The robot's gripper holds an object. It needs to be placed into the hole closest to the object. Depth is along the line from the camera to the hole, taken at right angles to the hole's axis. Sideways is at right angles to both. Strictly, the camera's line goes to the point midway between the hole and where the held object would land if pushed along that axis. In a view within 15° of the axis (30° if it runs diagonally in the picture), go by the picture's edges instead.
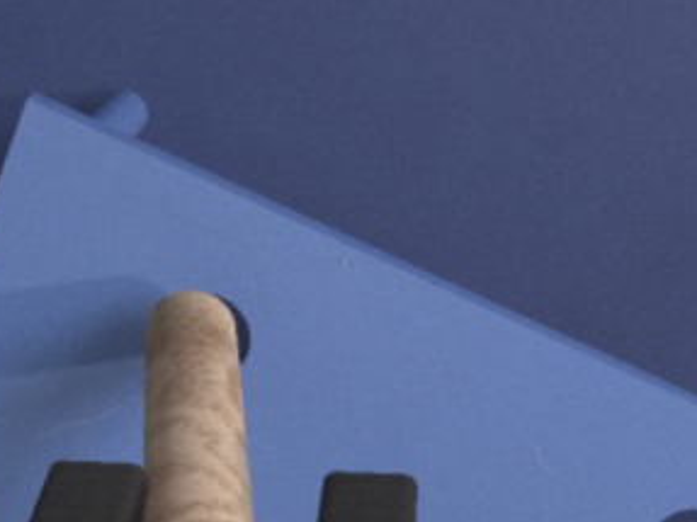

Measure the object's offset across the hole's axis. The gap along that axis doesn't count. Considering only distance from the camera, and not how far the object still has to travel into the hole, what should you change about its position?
Move it farther from the camera
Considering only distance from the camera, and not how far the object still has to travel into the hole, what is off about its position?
It is too close to the camera
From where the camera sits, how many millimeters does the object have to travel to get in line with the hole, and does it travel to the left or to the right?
1.3 mm, to the right
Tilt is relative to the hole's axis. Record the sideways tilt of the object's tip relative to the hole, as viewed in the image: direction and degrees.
Left, 10.1°
